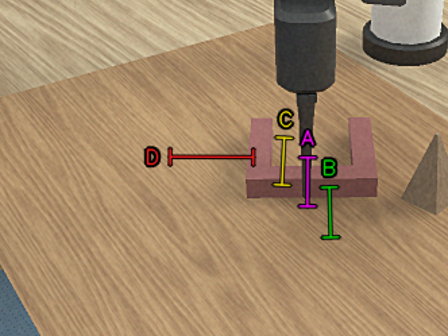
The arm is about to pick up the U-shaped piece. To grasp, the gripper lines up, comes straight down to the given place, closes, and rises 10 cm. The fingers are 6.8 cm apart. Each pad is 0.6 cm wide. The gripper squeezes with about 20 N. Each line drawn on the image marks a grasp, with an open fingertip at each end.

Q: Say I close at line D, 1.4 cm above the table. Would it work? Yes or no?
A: No
